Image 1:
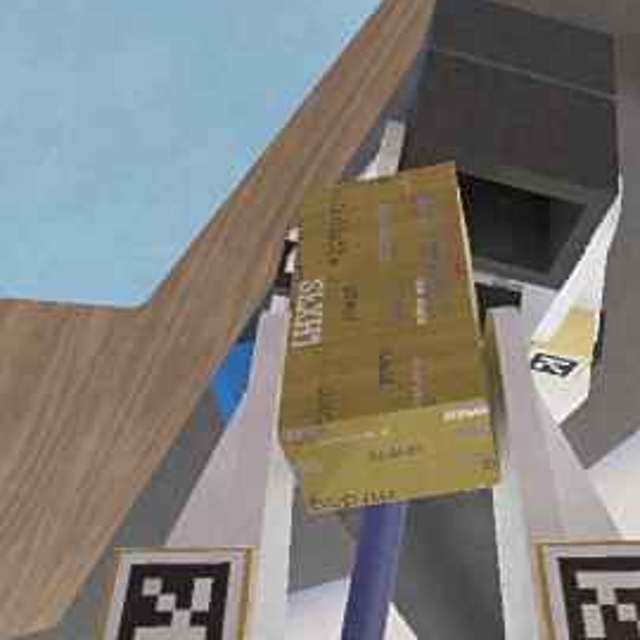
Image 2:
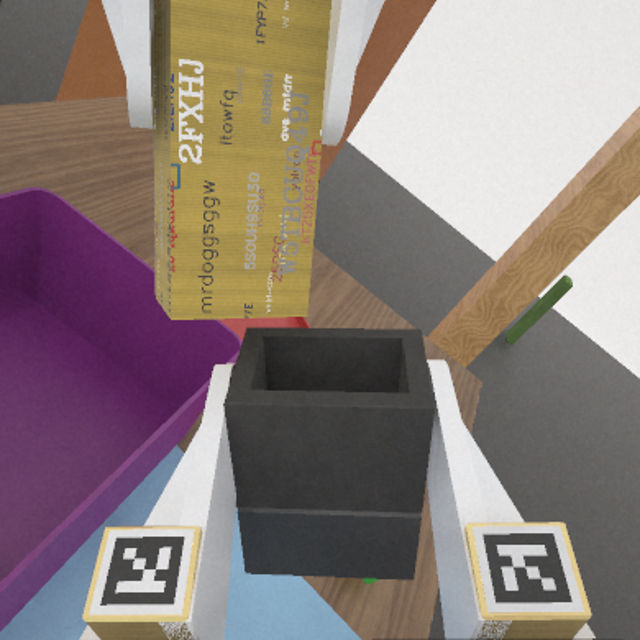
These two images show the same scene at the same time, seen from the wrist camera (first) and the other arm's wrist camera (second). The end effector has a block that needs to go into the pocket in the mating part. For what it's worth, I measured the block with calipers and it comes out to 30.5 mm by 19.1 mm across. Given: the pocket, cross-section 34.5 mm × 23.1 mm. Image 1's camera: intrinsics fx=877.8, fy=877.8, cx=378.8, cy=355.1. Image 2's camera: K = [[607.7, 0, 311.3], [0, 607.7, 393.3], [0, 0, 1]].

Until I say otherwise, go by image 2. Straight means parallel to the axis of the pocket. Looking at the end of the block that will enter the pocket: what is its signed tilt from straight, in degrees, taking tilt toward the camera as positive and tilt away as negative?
13°

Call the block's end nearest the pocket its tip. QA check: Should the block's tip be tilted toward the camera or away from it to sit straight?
The tip should be tilted 13° away from the camera.

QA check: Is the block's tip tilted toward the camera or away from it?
The tip is tilted 13° toward the camera.

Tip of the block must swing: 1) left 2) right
2

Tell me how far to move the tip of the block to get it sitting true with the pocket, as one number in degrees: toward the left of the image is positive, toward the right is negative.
-7°

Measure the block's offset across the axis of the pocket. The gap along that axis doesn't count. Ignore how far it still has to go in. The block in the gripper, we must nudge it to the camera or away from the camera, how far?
To the camera, 8.1 mm.

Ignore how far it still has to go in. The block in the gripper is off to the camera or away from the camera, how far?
Away from the camera, 8.1 mm.

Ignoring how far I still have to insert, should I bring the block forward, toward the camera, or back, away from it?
I should bring it forward.

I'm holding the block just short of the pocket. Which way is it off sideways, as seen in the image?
Left.
